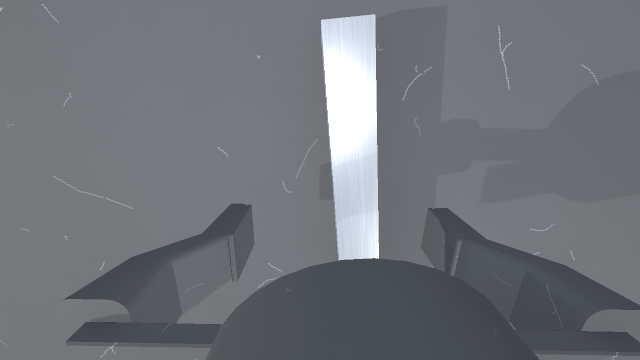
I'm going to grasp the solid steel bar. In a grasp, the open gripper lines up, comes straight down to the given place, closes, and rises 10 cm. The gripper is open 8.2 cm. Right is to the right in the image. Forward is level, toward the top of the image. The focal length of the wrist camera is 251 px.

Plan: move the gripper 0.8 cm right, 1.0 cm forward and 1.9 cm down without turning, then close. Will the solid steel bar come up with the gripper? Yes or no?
Yes
